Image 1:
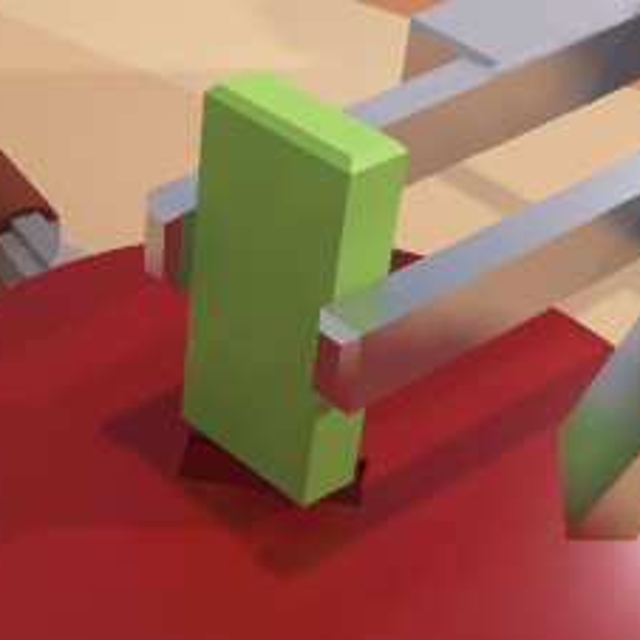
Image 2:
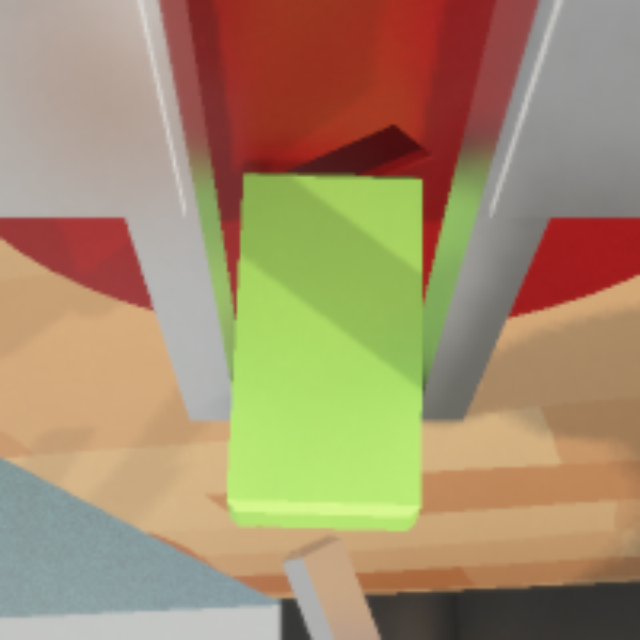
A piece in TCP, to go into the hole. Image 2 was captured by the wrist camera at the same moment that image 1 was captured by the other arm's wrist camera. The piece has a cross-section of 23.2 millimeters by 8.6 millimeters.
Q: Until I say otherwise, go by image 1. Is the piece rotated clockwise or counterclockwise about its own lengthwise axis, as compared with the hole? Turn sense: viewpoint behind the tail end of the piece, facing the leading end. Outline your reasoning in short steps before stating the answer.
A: Across its leading end, its midline runs from [211, 416] to [320, 496]
Matched to the hole, that would run from [185, 442] to [345, 468]
So it's rolled about 38° clockwise
Answer: Clockwise

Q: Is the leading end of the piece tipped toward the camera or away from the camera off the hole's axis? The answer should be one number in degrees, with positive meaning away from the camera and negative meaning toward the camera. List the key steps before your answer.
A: Leading end at [264, 455]
30 mm back along its center line: [289, 246]
If it were straight, that would be at [287, 254]
The difference has a component of 7.9 px away from the camera
At about 4.92 px/mm, that's 7.9 / 4.92 = 1.6 mm
Its tail end leans asin(1.6 / 30) = 3° that way, so its leading end points toward the camera
Answer: -3
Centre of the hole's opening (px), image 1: [271, 467]
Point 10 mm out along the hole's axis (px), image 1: [279, 406]
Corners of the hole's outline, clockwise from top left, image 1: [189, 431], [366, 459], [357, 504], [176, 475]
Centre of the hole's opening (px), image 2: [339, 173]
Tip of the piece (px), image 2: [332, 188]
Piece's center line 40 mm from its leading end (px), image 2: [324, 472]
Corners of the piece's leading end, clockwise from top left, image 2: [253, 172], [412, 176], [408, 203], [255, 198]
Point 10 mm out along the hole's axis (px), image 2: [339, 241]
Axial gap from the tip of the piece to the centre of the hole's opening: 1.8 mm
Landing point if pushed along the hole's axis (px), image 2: [332, 175]
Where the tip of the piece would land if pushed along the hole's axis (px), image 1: [263, 465]

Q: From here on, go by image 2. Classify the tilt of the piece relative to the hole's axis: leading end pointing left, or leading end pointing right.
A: Right

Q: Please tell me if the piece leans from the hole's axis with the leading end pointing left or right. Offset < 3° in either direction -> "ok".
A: ok
